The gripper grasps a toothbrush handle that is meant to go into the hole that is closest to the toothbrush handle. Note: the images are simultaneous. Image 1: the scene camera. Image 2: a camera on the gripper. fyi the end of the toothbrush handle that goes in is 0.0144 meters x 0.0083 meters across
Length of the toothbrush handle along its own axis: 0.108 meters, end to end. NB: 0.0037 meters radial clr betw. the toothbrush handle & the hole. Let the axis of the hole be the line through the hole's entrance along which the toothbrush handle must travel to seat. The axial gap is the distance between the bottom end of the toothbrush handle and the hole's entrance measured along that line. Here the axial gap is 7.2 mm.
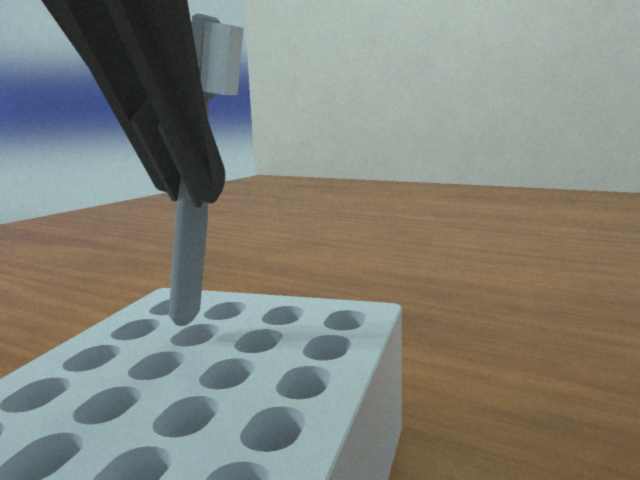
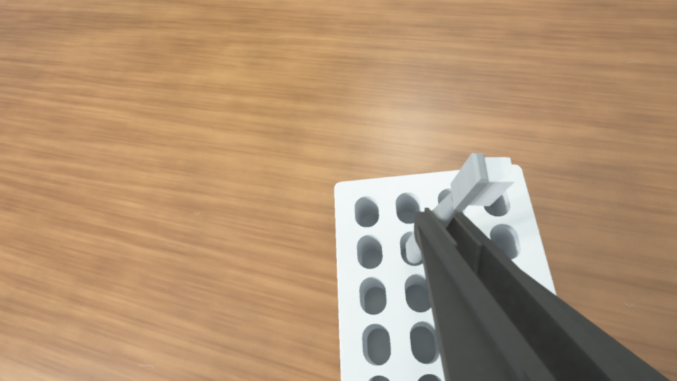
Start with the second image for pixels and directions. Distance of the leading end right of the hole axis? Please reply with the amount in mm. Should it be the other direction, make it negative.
-1

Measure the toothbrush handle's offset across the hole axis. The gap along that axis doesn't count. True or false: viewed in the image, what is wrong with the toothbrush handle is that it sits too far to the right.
False

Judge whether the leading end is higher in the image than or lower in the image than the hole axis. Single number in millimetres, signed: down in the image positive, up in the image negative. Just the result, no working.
5

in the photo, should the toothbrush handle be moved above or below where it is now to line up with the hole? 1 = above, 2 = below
1
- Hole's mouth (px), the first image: [195, 334]
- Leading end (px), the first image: [184, 321]
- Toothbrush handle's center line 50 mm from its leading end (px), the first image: [193, 192]
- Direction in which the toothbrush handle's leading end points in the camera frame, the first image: [-0.14, 0.94, 0.30]
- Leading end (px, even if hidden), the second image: [411, 252]
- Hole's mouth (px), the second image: [413, 248]
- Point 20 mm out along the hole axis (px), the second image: [414, 238]
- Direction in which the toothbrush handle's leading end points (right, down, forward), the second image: [-0.02, 0.42, 0.91]
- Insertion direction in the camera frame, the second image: [0.17, 0.42, 0.89]
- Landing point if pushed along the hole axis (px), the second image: [411, 255]
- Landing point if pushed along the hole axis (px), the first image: [185, 339]
